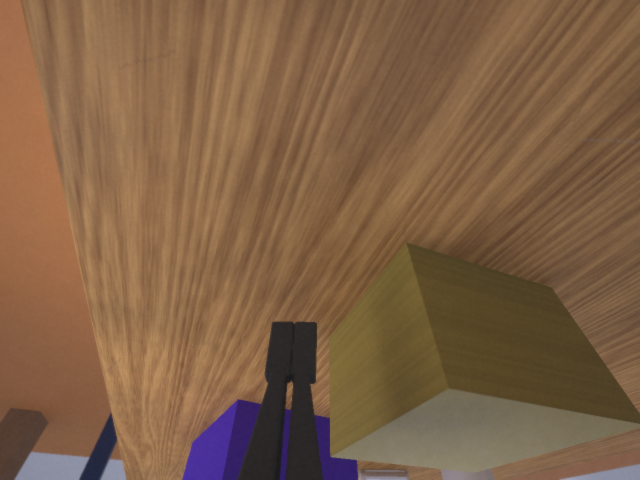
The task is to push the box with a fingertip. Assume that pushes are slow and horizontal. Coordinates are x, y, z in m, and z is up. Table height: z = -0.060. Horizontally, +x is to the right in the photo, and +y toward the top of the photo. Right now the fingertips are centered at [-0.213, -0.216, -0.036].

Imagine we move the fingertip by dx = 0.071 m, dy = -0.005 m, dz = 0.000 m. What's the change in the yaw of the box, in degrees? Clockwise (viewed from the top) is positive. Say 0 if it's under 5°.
30

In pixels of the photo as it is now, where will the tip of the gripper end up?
[462, 334]

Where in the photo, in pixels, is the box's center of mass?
[444, 369]

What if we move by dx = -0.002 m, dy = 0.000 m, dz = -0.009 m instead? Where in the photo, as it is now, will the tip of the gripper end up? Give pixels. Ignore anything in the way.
[291, 307]

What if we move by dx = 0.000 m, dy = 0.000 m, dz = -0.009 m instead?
[296, 307]

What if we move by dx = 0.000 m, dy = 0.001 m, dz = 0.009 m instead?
[293, 344]

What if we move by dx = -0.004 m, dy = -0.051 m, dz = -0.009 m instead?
[294, 360]

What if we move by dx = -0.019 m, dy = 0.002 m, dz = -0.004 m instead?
[250, 314]
